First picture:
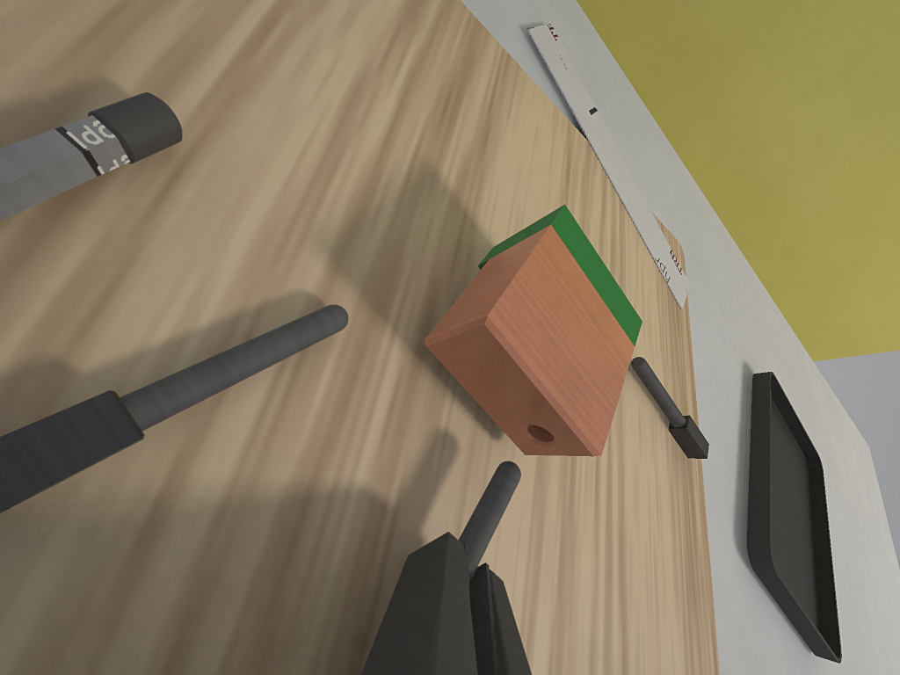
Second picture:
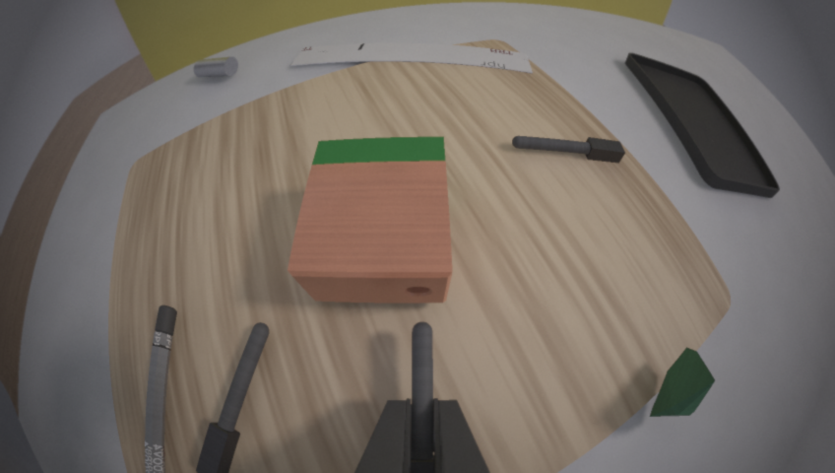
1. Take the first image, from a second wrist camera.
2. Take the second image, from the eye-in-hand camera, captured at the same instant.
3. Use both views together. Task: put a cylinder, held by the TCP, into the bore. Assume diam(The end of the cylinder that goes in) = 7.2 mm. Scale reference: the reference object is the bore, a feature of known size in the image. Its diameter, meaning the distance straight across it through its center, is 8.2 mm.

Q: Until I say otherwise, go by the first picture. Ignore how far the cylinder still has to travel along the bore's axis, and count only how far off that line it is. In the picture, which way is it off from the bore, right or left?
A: left
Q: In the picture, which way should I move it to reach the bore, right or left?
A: right
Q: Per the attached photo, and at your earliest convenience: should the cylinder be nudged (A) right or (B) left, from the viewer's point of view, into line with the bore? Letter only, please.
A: A
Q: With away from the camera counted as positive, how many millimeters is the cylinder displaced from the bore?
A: 5.9 mm
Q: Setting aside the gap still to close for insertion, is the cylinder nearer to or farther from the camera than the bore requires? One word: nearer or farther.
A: farther
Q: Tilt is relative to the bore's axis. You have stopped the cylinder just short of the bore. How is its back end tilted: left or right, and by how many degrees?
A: Left, 2°
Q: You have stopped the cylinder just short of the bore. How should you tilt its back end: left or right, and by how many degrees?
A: Right, 2°
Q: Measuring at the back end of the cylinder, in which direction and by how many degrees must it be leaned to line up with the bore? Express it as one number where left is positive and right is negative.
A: -2°
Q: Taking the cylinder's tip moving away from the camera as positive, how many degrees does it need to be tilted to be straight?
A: 3°
